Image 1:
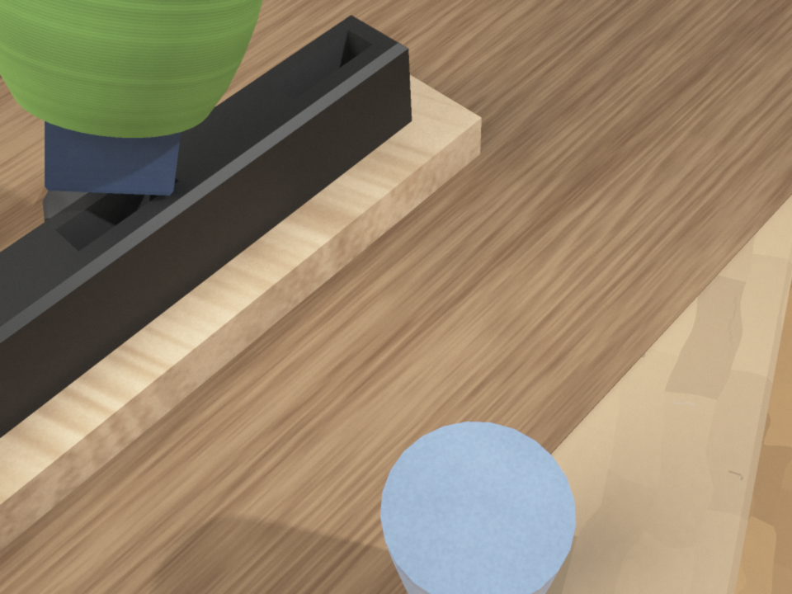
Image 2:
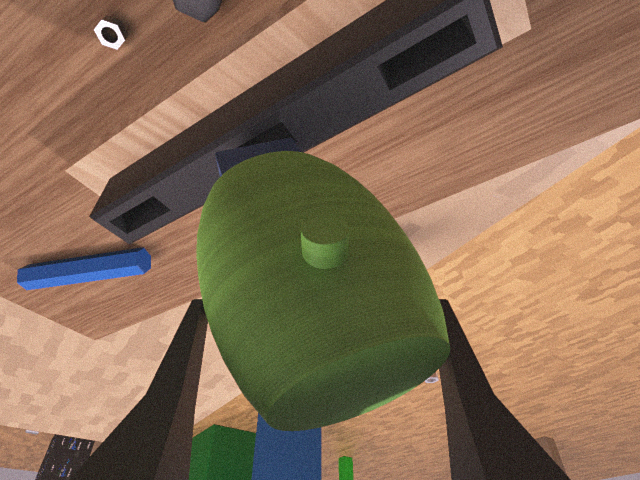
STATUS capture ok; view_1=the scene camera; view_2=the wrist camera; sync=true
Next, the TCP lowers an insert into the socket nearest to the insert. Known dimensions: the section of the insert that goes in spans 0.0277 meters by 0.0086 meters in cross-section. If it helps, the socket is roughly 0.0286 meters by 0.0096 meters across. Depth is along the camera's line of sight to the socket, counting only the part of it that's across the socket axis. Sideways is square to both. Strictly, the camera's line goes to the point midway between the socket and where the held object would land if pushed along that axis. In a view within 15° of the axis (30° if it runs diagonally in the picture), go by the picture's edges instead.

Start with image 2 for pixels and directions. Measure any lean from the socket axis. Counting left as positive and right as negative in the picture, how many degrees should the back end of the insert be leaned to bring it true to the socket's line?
18°
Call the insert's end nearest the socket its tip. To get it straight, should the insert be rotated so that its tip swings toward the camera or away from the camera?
Toward the camera
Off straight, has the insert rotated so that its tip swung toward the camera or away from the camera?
Away from the camera
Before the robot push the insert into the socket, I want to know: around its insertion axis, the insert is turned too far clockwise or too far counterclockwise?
Too far clockwise
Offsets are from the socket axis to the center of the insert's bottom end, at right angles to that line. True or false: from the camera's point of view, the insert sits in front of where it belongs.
True
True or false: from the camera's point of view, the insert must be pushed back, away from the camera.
True
